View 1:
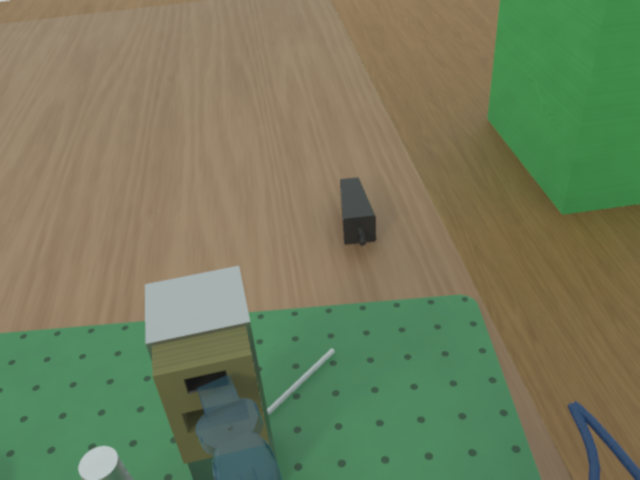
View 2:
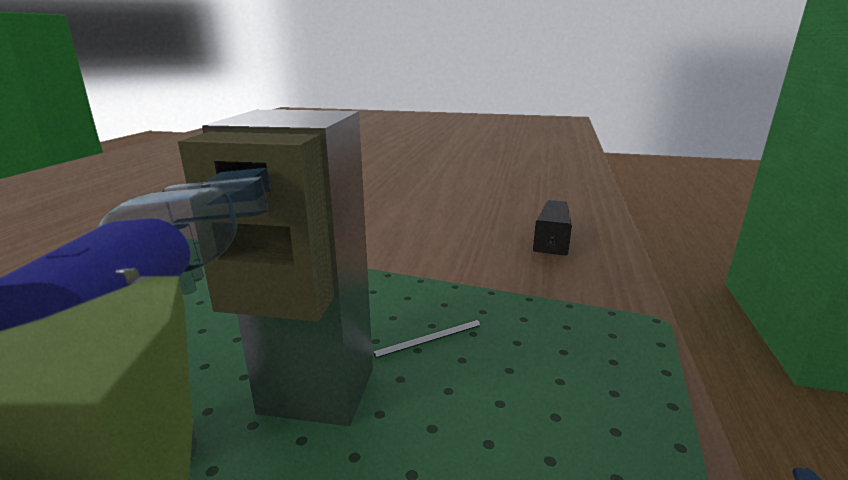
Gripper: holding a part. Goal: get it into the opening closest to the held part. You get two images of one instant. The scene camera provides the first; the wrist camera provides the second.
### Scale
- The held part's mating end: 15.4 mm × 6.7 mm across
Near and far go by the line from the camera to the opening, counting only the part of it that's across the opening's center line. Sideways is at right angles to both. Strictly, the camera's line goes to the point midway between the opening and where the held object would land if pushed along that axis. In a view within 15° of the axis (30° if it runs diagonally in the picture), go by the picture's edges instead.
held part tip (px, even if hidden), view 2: (246, 179)
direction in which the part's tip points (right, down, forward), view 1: [-0.38, -0.51, 0.77]
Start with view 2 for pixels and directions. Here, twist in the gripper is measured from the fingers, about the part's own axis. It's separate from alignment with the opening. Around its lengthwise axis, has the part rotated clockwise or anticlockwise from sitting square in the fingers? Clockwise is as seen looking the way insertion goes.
anticlockwise
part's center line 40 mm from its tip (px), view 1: (240, 455)
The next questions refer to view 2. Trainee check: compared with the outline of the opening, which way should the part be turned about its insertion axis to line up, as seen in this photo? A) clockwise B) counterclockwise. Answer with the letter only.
A
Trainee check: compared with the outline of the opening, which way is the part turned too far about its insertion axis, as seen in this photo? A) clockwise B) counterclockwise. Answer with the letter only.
B
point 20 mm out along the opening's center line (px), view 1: (210, 418)
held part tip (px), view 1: (215, 385)
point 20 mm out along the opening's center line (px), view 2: (208, 194)
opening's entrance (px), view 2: (242, 176)
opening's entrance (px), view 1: (206, 382)
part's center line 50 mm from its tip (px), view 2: (172, 230)
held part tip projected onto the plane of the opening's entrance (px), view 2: (251, 176)
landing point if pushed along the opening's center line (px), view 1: (214, 380)
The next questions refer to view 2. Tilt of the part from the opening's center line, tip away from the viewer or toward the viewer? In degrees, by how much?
away, 10°
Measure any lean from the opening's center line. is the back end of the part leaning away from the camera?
no
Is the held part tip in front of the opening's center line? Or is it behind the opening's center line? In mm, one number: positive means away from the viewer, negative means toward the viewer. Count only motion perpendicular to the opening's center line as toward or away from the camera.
-3.0
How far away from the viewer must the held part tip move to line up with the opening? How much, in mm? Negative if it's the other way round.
+3.0
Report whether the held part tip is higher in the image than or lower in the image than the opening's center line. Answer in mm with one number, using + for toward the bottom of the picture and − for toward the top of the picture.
+1.5
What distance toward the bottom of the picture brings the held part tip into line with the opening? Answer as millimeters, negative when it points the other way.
-1.5
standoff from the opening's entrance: 3.2 mm
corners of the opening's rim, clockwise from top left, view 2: (216, 162), (264, 164), (268, 190), (220, 188)
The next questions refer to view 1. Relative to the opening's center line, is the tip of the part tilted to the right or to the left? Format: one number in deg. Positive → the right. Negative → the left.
-9
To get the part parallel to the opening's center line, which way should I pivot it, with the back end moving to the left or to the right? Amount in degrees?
left, 9°
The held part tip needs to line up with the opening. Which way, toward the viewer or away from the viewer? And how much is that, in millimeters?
away, 0.4 mm
